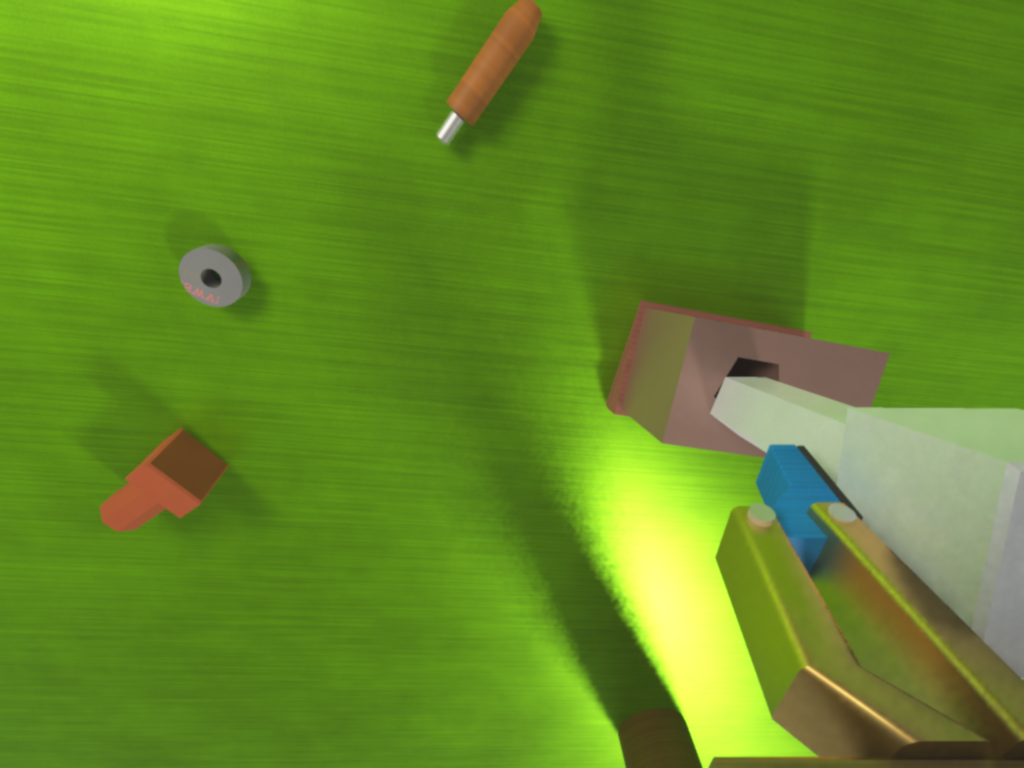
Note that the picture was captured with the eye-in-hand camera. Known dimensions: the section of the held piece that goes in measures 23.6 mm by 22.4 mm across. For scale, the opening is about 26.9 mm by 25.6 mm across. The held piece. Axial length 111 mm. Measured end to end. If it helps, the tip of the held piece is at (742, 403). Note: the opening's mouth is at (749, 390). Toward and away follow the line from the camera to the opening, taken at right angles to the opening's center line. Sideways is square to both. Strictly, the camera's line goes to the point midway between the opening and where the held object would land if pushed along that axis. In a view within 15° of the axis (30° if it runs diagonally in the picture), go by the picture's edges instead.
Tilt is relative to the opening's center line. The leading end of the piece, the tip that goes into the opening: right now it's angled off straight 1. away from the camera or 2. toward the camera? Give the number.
1
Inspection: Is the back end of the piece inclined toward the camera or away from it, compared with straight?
The back end is inclined 7.0° toward the camera.
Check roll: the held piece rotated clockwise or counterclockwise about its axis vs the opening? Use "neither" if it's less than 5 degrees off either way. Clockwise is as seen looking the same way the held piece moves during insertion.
Counterclockwise
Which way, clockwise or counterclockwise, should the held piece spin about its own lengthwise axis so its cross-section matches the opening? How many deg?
Clockwise, 9.8 degrees
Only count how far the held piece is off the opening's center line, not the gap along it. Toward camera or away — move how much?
1 mm away from the camera.
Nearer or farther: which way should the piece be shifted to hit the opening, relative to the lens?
Farther
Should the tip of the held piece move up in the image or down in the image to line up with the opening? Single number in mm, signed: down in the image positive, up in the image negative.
-6
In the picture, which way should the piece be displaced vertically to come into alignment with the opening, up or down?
Up
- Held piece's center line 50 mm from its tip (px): (831, 446)
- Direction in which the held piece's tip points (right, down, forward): [0.00, -0.19, 0.98]
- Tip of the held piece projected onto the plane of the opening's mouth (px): (740, 402)
